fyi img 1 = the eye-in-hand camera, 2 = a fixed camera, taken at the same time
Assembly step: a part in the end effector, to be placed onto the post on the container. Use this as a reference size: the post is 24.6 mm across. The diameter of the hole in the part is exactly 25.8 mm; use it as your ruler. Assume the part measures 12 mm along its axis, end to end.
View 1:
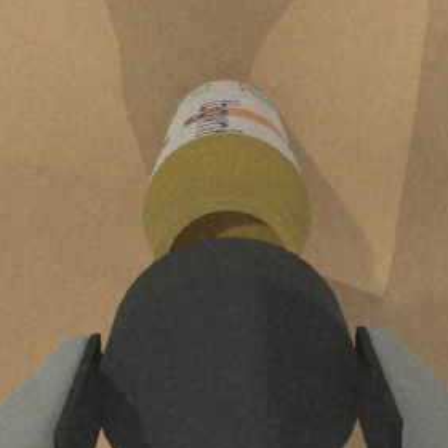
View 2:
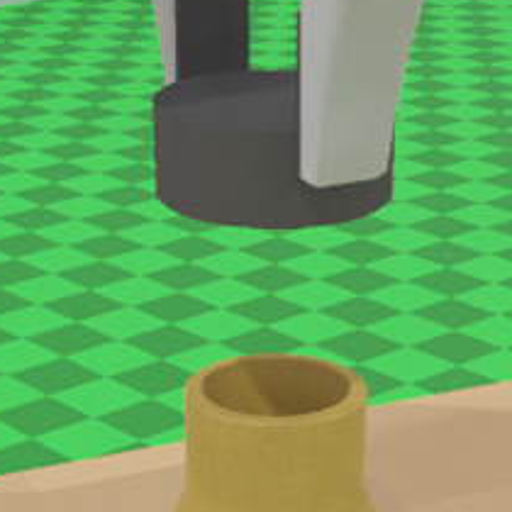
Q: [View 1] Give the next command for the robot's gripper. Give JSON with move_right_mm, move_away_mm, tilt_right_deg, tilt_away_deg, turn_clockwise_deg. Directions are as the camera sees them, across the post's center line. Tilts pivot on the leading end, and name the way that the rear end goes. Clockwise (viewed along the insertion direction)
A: {"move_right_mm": -0.2, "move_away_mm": 0.2, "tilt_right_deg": 0, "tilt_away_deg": 0, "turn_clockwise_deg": 0}
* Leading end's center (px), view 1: x=230, y=345
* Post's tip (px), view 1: x=228, y=268
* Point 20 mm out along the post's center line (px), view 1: x=228, y=323
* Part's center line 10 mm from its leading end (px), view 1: x=230, y=387
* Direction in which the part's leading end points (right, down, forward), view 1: [-0.07, -0.29, 0.95]
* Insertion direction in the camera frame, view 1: [-0.07, -0.30, 0.95]
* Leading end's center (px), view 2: x=274, y=192
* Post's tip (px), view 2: x=275, y=386
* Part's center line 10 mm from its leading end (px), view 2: x=274, y=114
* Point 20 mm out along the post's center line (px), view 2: x=276, y=242
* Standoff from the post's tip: 27 mm
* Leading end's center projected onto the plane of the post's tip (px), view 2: x=273, y=386
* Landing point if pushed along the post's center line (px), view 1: x=229, y=267
